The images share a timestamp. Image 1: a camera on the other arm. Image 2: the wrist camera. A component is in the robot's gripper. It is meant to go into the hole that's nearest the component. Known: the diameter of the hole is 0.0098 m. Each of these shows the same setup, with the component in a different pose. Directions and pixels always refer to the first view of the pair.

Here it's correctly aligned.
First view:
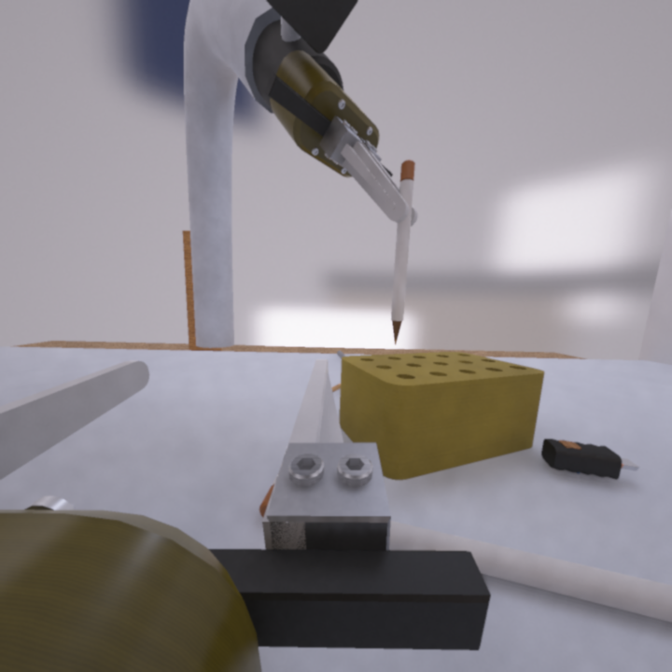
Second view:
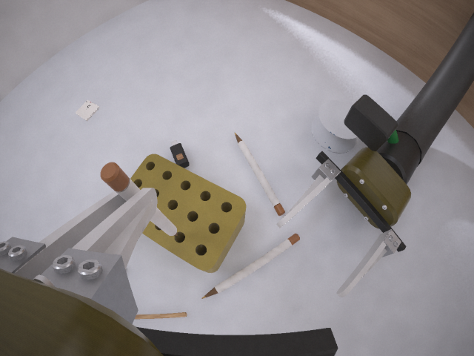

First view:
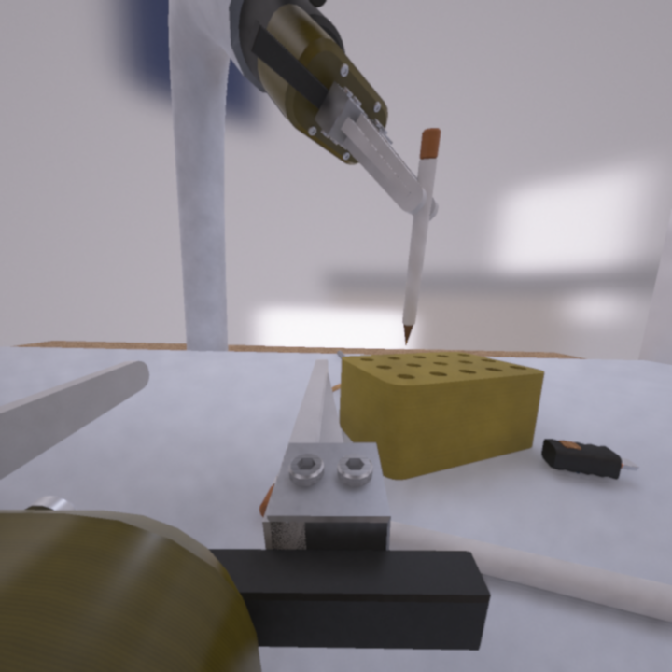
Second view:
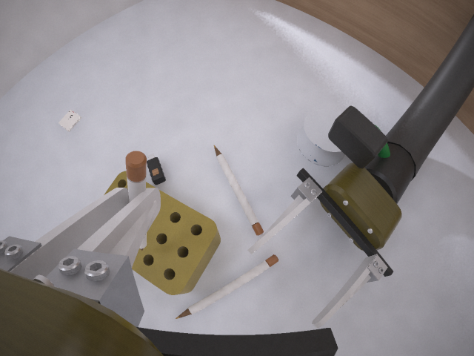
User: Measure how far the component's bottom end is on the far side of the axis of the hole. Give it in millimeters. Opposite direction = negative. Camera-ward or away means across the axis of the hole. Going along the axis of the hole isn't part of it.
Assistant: -0.6

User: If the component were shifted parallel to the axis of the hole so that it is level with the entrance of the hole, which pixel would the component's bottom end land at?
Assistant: (404, 359)
